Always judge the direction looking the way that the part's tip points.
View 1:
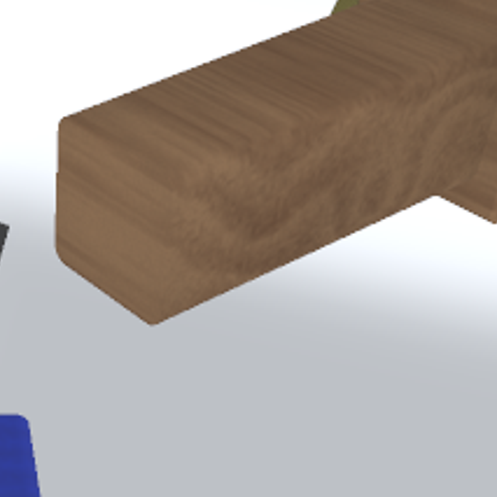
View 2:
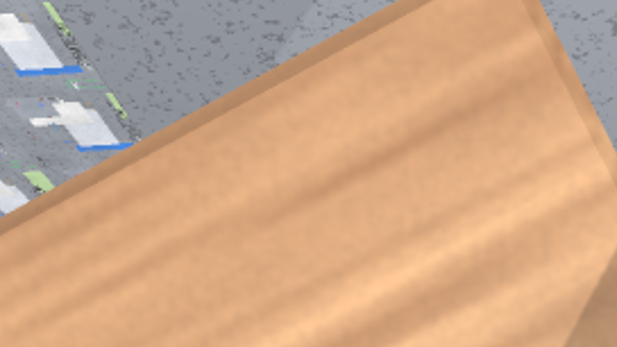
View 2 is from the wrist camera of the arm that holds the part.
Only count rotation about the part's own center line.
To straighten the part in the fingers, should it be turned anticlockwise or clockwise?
clockwise
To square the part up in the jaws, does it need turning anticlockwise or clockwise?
clockwise
